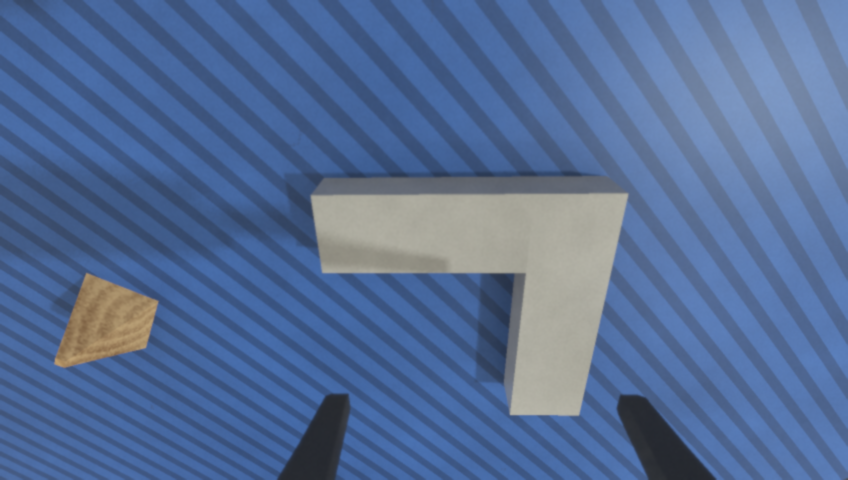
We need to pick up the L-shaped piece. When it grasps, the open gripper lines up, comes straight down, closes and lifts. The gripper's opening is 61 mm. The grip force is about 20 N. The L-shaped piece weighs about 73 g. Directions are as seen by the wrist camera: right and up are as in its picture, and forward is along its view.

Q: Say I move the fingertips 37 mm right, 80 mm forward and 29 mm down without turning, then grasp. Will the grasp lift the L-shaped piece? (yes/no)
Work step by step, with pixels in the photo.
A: Open fingertips: [471, 394] and [616, 395]
Their height above the table: 10 mm
Way in: clear.
The fingers overlap it by 7 mm from their tips.
Width at the pads: 27 mm
Once gripped, the pads press on it head-on.
Weight: about 73 g
Center of mass: [502, 274], 62 mm horizontally from the middle of where it's gripped
The pads can hold that.
Answer: yes

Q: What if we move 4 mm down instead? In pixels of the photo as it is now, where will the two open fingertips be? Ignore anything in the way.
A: [349, 415] and [618, 417]

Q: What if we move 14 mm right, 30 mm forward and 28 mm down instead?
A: [412, 452] and [615, 454]

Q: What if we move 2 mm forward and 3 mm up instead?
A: [351, 382] and [614, 383]

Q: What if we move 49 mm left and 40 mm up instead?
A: [135, 228] and [399, 225]
